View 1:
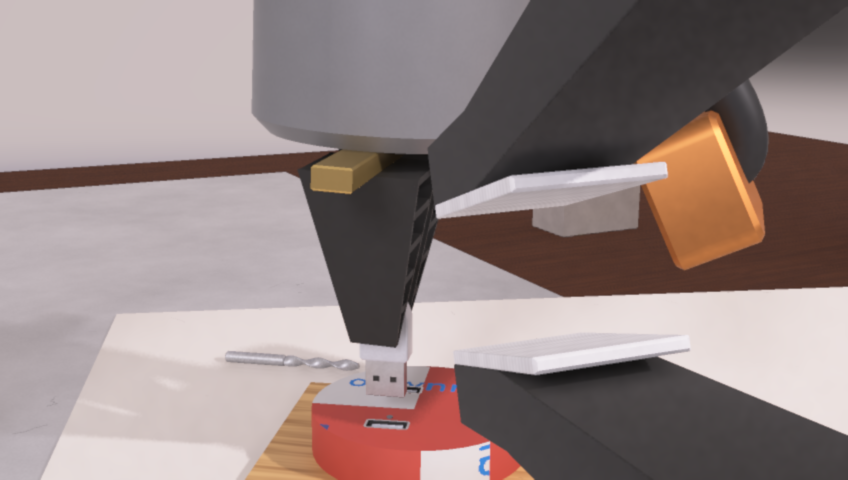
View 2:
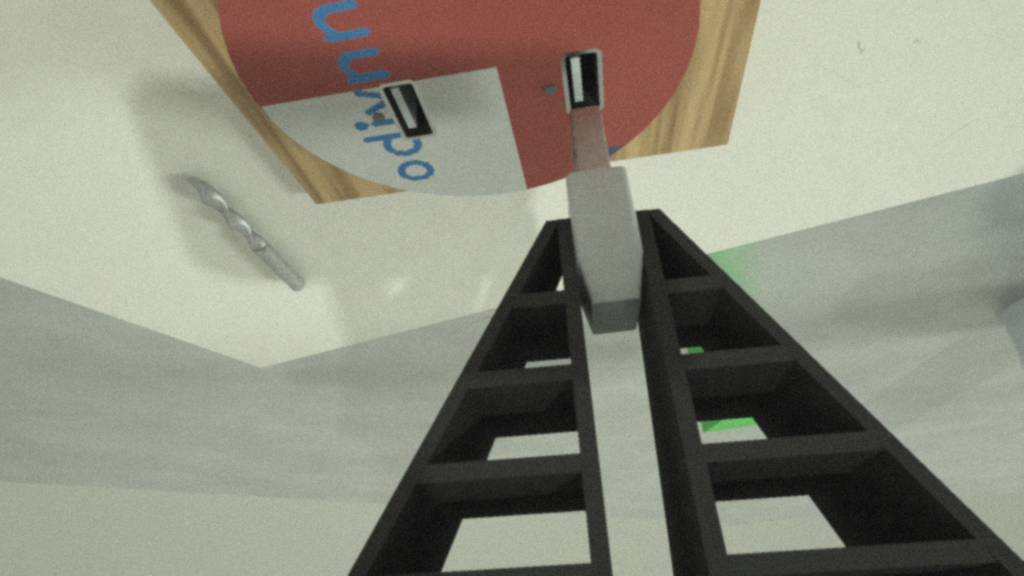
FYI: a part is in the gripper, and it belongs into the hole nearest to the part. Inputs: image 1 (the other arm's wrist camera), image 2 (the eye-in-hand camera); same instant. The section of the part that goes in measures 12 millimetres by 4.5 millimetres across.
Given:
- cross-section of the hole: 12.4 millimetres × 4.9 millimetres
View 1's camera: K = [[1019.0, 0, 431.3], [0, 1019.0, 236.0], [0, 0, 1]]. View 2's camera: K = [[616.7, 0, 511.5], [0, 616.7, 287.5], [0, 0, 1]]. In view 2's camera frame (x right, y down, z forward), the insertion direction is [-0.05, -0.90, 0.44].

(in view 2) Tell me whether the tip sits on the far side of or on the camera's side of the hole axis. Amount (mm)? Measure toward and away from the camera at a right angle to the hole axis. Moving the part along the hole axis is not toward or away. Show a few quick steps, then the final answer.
View 2: tip at (584, 133), hole at (583, 83)
View 1: tip at (386, 393), hole at (386, 424)
Let g be the gap along the axis, d the offset away from view 2's camera, and s the offset to the right in view 2
s ≈ -0.8 mm
In view 2 it looks 7.3 mm out along the axis: 0.72 g + 0.69 d = 7.3
In view 1 it looks -0.1 mm across the axis (right is positive): -0.99 d - 0.14 s = -0.1
Solving: g = 9.9 mm, d = 0.2 mm
Answer: Far side, 0.2 mm
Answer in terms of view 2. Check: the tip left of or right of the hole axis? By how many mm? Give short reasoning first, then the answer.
Tip at (584, 133), hole at (583, 83)
Gap along the axis ≈ 9.8 mm
Pushed straight in, it lands at (578, 85)
Its miss has a component of 5.0 px left
Scale that way ≈ 6.28 px/mm
Offset = 5.0 / 6.28 = 0.8 mm
Answer: Left, 0.8 mm
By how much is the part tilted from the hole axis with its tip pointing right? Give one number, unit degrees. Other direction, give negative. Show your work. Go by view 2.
Tip at (584, 133)
30 mm back along its center line: (614, 309)
If it were straight, that would be at (608, 310)
The difference has a component of 5.2 px right
At about 7.59 px/mm, that's 5.2 / 7.59 = 0.7 mm
Its rear end leans asin(0.7 / 30) = 1° that way, so its tip points left
Answer: -1
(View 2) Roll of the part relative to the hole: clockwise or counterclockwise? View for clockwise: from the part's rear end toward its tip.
Clockwise
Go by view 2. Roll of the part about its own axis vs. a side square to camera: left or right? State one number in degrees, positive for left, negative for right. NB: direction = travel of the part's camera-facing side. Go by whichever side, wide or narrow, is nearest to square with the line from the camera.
-5
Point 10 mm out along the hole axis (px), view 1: (386, 393)
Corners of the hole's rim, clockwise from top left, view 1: (368, 419), (408, 422), (405, 429), (365, 426)
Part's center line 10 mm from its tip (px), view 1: (386, 363)
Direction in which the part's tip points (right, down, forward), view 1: [-0.01, 0.97, 0.25]
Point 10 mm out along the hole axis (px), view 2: (590, 132)
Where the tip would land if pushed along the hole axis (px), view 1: (386, 423)
